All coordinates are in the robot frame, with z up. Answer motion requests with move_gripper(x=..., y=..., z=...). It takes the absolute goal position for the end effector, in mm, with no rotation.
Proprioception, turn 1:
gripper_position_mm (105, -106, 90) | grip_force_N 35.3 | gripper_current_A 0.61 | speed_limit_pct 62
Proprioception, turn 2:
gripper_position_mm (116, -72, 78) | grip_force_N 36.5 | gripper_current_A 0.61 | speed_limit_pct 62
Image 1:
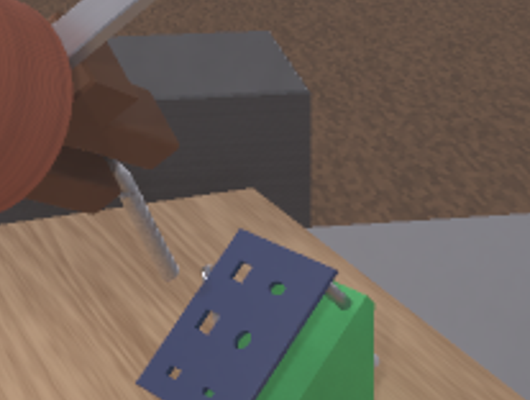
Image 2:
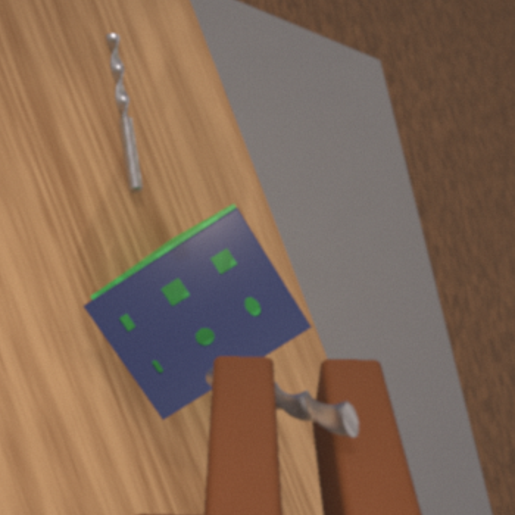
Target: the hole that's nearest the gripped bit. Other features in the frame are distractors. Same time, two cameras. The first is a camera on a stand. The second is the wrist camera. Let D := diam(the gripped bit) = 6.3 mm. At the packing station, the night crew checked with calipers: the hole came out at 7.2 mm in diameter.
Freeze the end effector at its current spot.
move_gripper(x=116, y=-72, z=78)
